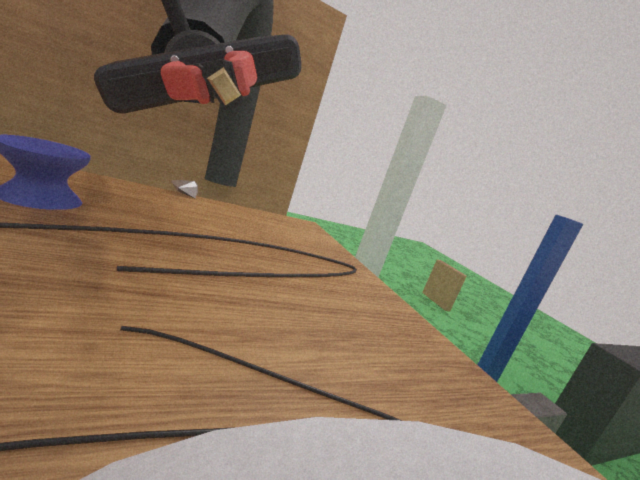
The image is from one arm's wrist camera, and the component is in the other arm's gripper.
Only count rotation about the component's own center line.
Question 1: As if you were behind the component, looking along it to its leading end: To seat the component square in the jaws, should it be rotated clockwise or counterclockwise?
counterclockwise
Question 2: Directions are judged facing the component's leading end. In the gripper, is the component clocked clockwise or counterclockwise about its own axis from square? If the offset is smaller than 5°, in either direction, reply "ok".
counterclockwise
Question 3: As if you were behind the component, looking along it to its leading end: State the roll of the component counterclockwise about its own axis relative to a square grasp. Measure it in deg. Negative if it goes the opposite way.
-20
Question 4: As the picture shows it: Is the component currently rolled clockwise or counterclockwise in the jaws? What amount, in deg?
counterclockwise, 20°
